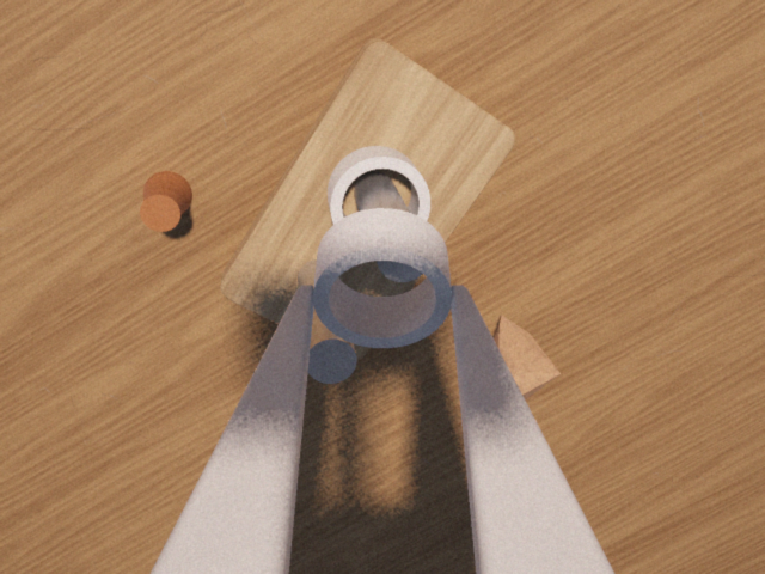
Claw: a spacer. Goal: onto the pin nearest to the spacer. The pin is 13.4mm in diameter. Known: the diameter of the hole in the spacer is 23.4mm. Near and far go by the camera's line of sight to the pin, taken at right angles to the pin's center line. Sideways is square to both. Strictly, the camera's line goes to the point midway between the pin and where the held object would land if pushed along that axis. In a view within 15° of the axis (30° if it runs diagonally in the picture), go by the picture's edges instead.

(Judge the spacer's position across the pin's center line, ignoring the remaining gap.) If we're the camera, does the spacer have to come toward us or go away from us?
away from us
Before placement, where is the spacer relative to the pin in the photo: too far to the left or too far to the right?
It's too far to the left.
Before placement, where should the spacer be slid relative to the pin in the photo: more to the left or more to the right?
It should be slid more to the right.
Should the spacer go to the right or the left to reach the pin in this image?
The right
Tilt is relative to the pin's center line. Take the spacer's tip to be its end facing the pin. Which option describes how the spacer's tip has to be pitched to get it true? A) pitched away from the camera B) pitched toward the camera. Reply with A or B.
A
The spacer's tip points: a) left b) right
b
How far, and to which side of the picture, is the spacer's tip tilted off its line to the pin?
14° to the right
